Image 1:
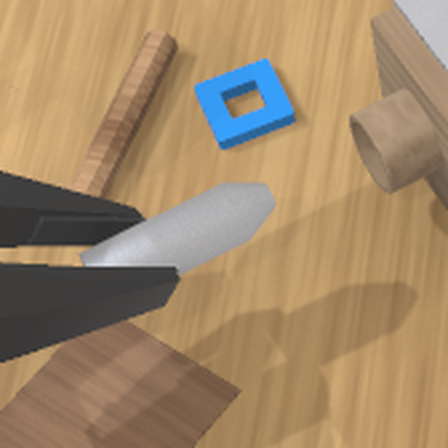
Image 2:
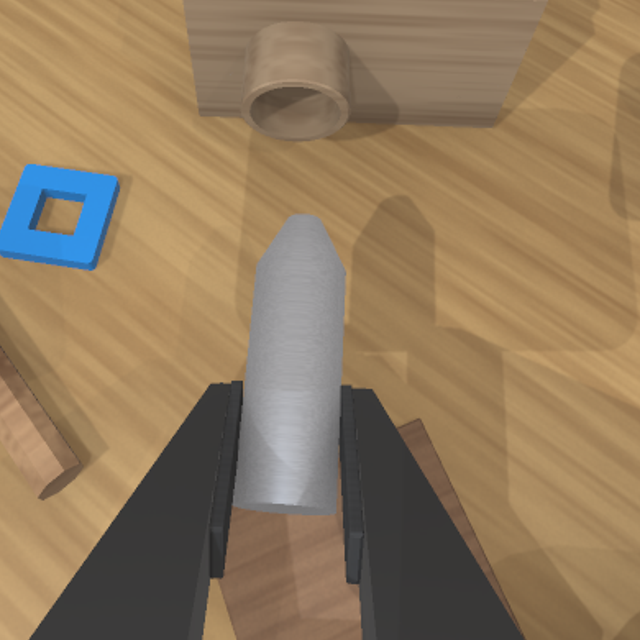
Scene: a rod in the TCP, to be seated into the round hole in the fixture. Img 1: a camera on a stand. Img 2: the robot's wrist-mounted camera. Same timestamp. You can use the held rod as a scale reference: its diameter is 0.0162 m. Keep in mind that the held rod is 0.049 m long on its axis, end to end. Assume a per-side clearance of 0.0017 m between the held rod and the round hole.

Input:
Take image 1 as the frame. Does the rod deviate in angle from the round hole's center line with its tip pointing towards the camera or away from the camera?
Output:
towards

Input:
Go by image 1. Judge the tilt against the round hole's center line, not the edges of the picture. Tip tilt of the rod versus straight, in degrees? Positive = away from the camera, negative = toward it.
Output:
-3°

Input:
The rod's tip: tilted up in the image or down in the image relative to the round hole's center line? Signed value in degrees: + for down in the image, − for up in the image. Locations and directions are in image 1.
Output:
0

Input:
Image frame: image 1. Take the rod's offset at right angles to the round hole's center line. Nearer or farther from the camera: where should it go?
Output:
farther

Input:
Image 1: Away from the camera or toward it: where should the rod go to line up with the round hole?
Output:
Away from it

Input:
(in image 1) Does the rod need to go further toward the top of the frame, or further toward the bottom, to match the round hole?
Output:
Further toward the bottom
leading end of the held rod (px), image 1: (270, 194)
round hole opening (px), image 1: (369, 154)
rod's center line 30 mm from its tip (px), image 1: (163, 247)
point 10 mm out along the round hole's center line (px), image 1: (336, 171)
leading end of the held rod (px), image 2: (304, 220)
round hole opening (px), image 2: (295, 113)
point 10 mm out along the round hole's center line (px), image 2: (293, 153)
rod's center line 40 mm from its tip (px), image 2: (288, 446)
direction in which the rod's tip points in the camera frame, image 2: [0.07, -0.87, 0.49]
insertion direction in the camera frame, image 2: [0.03, -0.85, 0.52]
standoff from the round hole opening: 30 mm
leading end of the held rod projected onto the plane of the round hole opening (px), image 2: (308, 92)
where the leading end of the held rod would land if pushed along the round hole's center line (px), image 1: (371, 143)

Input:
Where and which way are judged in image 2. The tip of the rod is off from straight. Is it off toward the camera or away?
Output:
toward

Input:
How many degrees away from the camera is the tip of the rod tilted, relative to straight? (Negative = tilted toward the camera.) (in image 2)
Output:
-2°
